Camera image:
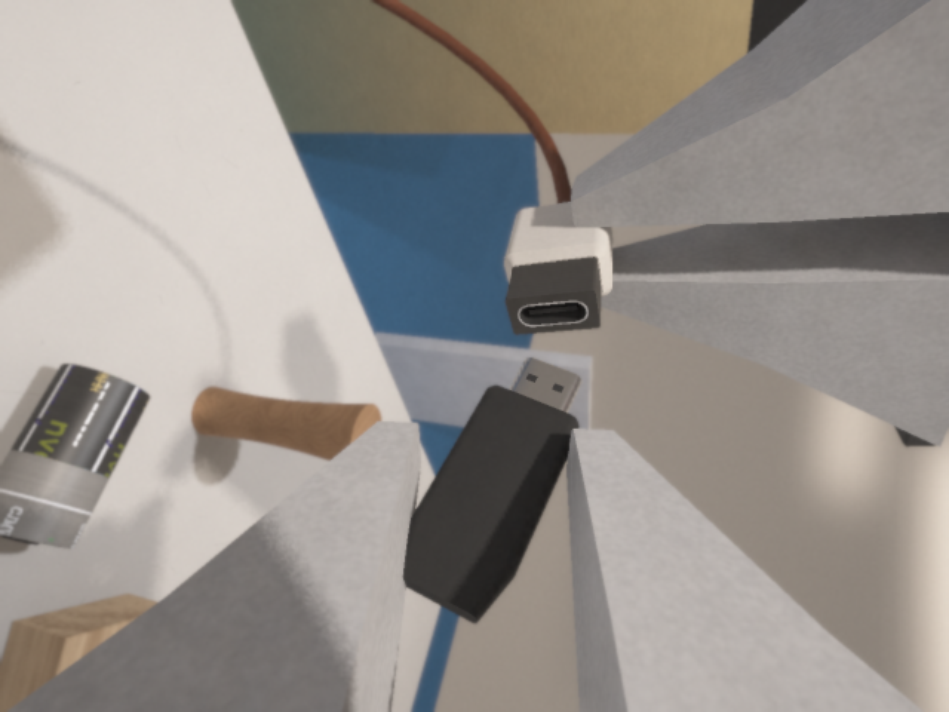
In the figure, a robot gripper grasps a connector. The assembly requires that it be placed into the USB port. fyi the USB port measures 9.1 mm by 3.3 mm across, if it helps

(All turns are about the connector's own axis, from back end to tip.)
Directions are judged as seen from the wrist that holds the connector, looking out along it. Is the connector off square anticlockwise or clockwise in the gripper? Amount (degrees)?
anticlockwise, 1 degree
